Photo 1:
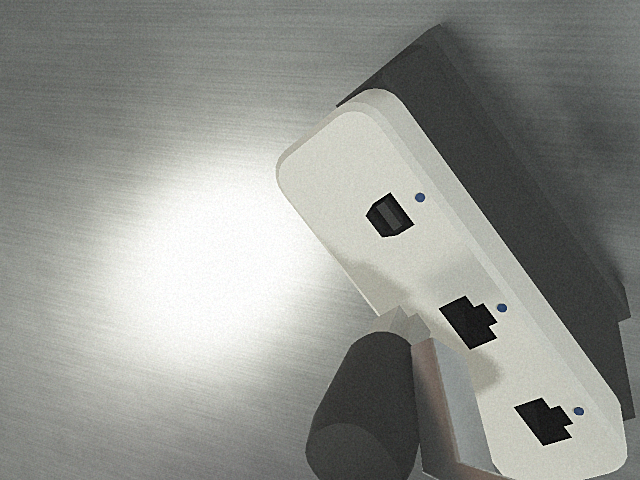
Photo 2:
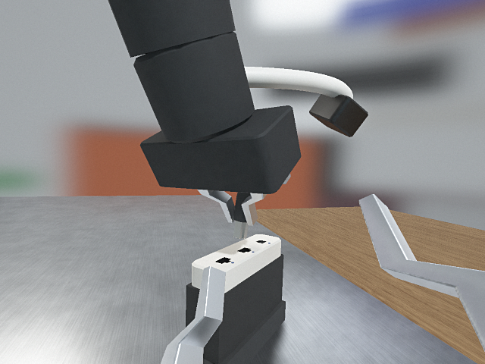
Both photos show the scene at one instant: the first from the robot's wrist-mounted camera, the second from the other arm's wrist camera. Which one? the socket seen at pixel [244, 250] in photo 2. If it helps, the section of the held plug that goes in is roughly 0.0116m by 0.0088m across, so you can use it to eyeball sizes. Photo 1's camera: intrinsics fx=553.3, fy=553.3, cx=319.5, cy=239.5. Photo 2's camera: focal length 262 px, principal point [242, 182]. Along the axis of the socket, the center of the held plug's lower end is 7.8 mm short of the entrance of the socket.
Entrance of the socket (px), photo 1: [467, 323]
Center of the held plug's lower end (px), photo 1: [402, 333]
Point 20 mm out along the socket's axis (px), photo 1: [453, 380]
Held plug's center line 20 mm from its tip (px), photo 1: [383, 384]
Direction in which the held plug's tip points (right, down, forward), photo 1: [0.31, -0.32, 0.90]
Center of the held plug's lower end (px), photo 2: [239, 236]
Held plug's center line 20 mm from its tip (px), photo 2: [243, 214]
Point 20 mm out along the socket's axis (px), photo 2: [244, 226]
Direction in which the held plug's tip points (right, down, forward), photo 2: [-0.15, 0.99, 0.09]
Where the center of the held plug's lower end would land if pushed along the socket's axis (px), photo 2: [239, 245]
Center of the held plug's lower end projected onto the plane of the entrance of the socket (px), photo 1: [410, 313]
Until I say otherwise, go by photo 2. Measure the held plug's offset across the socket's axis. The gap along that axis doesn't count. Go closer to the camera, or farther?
Closer.
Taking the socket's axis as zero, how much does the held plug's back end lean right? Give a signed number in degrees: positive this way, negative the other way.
7
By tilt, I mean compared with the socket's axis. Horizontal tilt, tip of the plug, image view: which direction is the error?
Left
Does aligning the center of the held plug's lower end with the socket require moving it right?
Yes
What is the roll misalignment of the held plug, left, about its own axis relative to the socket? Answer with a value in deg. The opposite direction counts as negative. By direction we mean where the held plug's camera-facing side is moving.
0
